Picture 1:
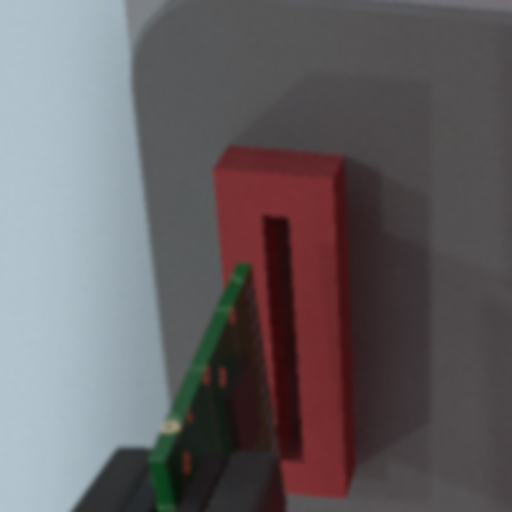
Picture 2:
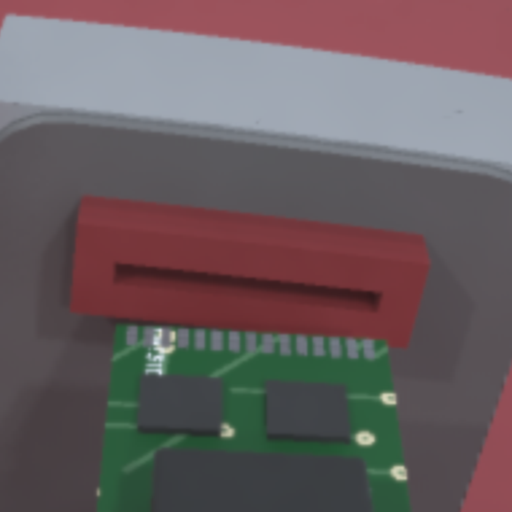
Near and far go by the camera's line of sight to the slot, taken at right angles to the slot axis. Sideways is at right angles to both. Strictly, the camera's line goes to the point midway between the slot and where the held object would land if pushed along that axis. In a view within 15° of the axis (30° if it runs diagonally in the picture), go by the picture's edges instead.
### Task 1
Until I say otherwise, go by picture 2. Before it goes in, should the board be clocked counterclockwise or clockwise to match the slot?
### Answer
clockwise

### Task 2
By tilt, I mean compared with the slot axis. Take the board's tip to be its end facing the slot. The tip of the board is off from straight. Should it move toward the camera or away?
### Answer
away

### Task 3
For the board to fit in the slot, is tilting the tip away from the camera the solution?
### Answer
Yes
